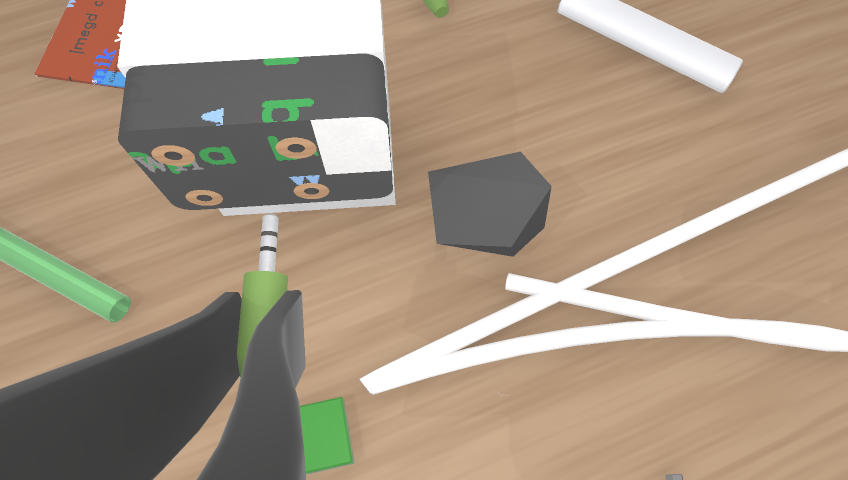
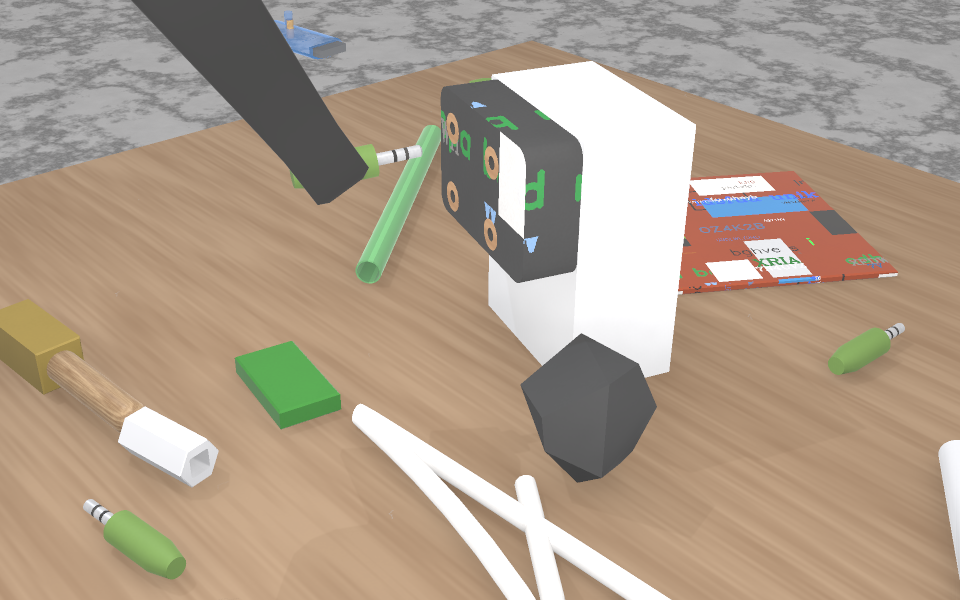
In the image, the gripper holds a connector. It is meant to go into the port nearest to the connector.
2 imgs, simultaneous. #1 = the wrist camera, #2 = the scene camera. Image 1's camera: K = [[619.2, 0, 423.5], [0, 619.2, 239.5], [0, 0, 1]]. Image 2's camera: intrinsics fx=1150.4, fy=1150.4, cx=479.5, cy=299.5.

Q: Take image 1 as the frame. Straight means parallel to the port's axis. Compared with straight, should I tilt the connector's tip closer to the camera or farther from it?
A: Farther from the camera.

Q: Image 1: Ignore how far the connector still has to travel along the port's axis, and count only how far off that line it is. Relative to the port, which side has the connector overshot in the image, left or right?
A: Left

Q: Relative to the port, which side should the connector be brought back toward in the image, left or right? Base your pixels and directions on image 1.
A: Right

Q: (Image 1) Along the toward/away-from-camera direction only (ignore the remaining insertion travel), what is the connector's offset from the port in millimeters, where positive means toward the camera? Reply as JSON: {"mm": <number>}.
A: {"mm": 4.4}

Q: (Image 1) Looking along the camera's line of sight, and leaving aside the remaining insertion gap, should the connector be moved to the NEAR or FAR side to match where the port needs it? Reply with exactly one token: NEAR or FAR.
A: FAR

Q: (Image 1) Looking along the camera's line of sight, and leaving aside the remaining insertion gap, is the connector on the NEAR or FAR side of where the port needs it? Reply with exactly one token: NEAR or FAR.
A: NEAR

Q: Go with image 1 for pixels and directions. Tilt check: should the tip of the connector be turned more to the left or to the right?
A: left
